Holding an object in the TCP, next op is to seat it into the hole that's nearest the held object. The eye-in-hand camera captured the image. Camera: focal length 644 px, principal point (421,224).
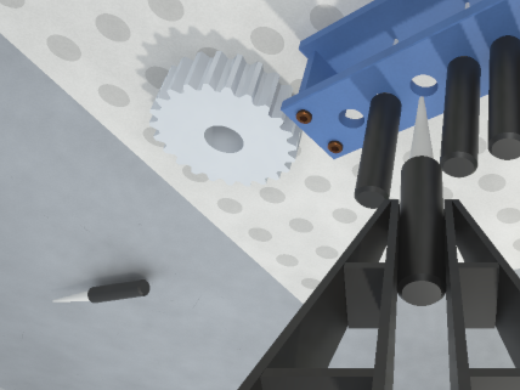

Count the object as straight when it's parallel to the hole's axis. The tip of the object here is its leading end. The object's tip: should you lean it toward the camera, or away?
toward
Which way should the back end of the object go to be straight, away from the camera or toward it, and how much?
Away from the camera, 9.8 degrees.
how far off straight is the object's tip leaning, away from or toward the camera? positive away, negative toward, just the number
+9.8°
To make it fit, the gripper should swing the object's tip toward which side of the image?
Right
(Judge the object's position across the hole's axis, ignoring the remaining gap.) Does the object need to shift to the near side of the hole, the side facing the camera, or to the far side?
far
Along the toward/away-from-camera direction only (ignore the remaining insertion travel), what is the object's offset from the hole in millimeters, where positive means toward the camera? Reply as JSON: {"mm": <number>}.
{"mm": 9.0}
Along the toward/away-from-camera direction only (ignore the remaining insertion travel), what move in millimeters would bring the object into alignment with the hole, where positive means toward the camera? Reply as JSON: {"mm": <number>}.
{"mm": -9.0}
